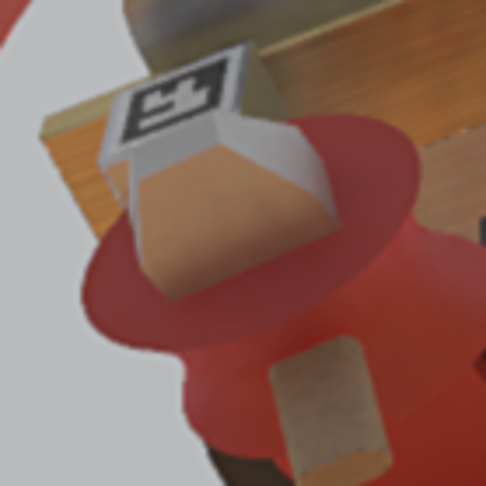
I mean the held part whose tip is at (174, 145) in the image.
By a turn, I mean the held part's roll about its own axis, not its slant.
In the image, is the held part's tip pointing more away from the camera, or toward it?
Toward
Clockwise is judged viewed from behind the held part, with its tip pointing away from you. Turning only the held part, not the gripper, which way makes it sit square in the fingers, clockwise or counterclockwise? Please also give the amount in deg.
Counterclockwise, 5°
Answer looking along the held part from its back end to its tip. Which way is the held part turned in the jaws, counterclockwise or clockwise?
Clockwise
